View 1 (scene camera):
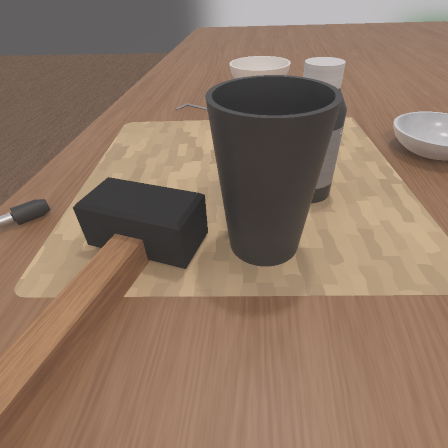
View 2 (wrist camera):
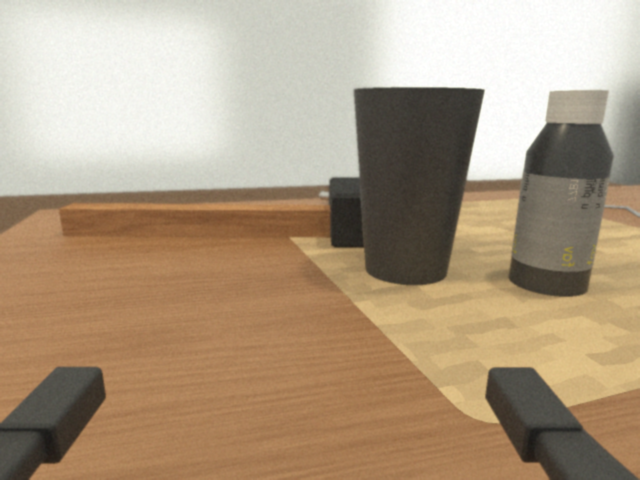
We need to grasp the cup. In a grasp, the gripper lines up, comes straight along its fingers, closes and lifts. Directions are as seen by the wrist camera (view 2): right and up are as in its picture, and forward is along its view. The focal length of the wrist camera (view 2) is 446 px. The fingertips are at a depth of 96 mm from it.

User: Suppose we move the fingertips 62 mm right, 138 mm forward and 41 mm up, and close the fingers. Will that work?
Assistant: No.

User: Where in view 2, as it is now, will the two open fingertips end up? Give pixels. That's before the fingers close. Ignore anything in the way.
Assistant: [350, 220] and [506, 221]

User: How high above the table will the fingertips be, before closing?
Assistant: 43 mm
